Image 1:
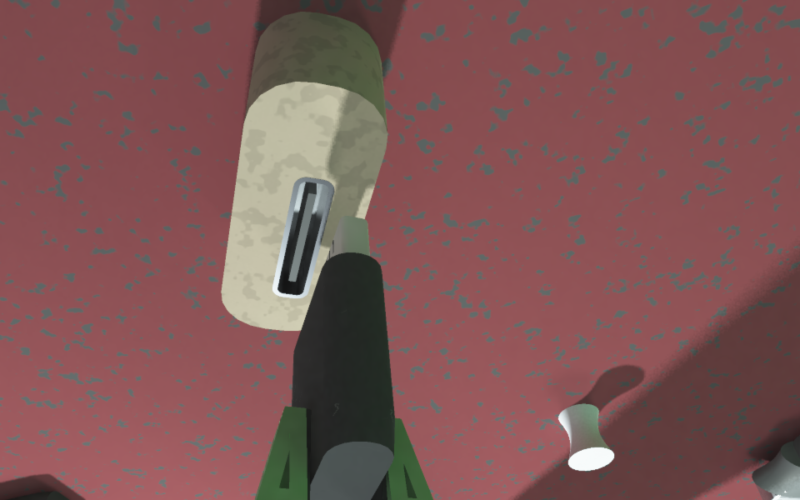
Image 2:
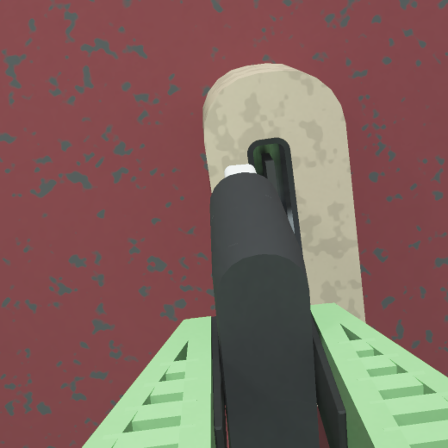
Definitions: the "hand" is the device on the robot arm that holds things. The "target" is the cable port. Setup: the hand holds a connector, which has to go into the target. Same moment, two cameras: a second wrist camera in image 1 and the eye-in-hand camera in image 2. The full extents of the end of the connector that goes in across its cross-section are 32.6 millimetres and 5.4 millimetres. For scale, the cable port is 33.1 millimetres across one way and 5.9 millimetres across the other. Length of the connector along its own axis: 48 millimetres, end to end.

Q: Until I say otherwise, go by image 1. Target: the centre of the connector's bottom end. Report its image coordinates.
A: (334, 275)
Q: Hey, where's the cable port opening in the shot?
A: (301, 242)
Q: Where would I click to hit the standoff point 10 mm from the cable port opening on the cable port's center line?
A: (299, 277)
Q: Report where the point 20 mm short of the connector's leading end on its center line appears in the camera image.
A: (336, 353)
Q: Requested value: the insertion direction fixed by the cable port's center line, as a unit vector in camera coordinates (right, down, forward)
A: [-0.07, -0.70, 0.71]
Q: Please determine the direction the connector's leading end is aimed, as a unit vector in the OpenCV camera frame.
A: [-0.08, -0.69, 0.71]
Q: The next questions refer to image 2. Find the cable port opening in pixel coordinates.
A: (278, 229)
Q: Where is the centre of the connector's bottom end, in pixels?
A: (246, 253)
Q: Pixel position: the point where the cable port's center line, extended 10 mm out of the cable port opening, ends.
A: (284, 244)
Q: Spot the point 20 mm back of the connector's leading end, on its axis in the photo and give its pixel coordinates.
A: (254, 295)
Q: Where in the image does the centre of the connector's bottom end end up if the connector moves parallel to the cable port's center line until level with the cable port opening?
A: (243, 239)
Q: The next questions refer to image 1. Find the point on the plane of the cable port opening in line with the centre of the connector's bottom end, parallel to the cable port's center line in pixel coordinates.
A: (334, 244)
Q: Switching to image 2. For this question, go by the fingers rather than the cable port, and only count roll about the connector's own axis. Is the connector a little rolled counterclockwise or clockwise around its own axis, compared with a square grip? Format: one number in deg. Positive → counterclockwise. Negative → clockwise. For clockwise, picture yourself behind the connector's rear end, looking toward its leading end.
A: 0
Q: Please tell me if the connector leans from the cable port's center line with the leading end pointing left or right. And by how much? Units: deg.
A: 1° right
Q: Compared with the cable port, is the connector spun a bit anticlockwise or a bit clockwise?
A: clockwise
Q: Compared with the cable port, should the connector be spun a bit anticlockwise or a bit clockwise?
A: anticlockwise
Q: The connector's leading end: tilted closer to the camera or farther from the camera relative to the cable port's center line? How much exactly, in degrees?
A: 1° closer
